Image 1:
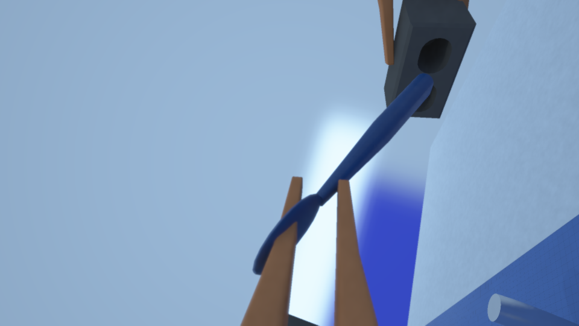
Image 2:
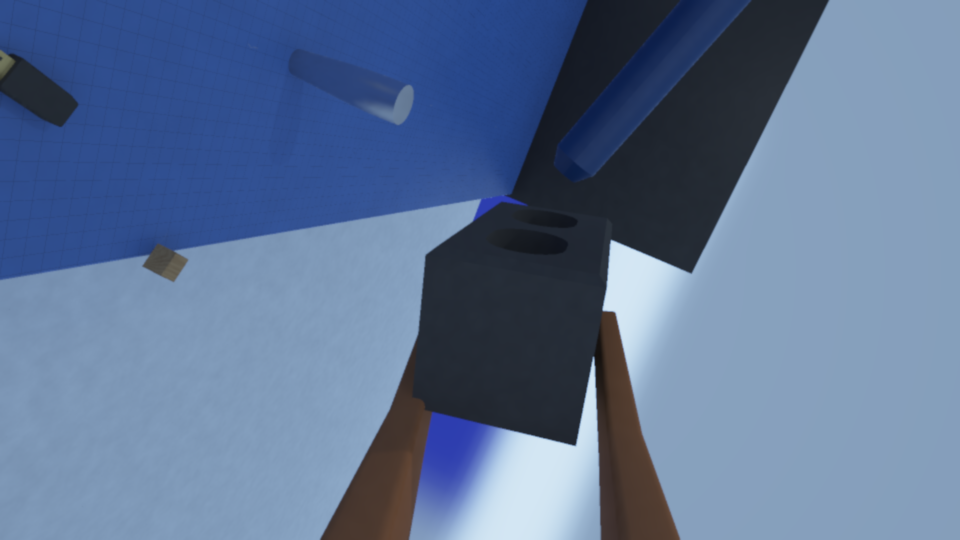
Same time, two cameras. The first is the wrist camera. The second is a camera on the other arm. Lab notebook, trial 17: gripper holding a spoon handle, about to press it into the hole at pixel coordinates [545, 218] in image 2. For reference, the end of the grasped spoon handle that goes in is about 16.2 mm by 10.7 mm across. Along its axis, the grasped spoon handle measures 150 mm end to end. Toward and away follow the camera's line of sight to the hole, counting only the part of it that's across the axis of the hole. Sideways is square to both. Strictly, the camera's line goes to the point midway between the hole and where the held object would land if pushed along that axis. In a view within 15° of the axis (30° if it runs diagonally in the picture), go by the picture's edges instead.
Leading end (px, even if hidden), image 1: [425, 82]
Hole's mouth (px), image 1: [421, 98]
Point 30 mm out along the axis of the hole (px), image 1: [428, 127]
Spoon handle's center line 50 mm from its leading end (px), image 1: [385, 127]
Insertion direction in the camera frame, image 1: [0.11, -0.72, 0.68]
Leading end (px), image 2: [564, 172]
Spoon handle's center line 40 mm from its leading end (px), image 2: [693, 26]
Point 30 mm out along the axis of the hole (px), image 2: [562, 107]
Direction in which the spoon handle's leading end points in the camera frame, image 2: [-0.62, 0.71, 0.33]
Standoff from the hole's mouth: 15 mm
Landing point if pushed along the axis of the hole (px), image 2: [554, 236]
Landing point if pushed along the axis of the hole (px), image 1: [421, 68]

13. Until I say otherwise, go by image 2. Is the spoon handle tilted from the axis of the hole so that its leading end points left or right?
Left

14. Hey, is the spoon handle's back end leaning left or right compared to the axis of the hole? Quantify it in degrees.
Right, 32 degrees

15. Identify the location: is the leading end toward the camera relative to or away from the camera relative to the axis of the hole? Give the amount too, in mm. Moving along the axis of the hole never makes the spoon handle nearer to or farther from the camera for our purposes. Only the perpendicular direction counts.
Toward, 22 mm

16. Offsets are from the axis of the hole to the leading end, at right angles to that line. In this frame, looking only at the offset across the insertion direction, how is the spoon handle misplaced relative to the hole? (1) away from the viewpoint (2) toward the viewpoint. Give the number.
2

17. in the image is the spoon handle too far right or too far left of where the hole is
too far right

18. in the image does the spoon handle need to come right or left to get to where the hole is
left

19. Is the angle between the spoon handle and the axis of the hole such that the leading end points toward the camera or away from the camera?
Away

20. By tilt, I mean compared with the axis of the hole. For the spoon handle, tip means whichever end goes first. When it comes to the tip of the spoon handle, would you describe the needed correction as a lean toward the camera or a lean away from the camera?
Toward

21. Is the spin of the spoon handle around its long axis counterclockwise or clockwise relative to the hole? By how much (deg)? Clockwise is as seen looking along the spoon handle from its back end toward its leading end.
0 degrees

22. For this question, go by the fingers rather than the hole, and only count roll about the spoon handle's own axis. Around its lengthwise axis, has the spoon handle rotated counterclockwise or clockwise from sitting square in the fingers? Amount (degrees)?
0 degrees

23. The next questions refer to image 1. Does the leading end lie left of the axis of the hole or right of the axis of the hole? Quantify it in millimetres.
Right, 5 mm

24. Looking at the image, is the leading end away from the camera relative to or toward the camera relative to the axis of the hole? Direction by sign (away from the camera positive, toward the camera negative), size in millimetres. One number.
-22
